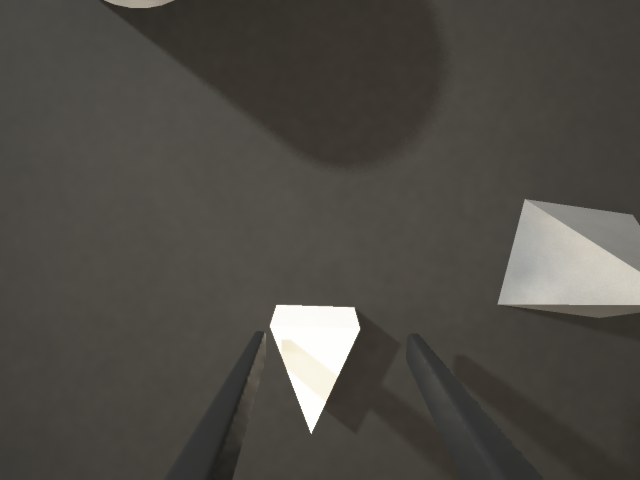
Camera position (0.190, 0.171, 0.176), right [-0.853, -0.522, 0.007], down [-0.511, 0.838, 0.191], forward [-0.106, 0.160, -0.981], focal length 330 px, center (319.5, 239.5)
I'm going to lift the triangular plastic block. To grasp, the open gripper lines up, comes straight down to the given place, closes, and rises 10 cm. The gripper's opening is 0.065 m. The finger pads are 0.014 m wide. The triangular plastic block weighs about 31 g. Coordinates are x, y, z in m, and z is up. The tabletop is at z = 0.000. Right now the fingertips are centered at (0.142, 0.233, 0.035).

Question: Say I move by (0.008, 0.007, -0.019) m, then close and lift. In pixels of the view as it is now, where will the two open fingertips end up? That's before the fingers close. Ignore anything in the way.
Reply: (250, 328) and (376, 330)

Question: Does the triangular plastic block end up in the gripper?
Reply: Yes.
